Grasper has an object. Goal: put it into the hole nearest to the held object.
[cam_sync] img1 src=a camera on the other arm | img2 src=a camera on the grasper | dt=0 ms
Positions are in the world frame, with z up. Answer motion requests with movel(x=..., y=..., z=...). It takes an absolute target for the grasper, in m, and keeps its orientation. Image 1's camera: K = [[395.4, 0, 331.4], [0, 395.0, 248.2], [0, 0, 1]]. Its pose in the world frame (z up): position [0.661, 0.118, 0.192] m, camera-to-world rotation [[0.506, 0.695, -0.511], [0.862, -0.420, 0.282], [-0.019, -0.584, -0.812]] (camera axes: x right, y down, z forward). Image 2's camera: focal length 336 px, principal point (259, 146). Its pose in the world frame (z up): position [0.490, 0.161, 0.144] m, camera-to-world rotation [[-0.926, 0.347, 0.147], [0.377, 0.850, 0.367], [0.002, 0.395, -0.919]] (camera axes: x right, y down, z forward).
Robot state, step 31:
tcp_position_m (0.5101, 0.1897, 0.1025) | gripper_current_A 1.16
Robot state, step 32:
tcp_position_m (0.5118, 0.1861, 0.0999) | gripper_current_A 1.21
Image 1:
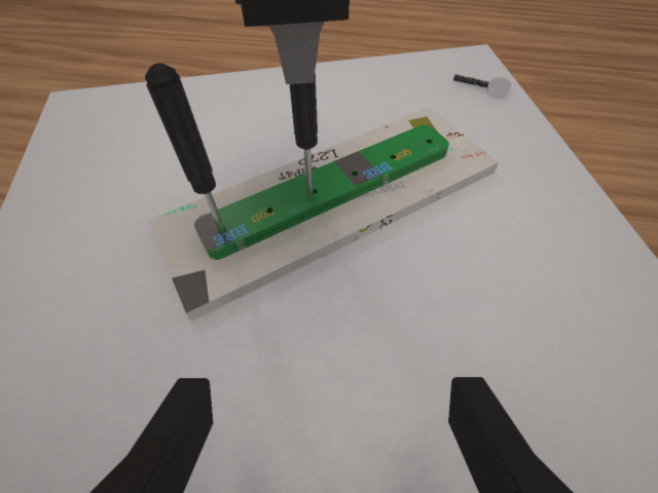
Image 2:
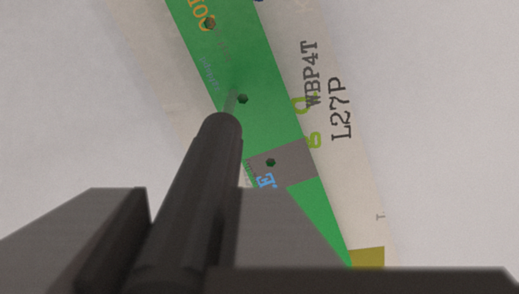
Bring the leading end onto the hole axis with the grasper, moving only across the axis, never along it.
movel(x=0.5094, y=0.1896, z=0.0999)
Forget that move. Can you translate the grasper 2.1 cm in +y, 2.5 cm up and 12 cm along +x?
movel(x=0.6318, y=0.2071, z=0.1249)
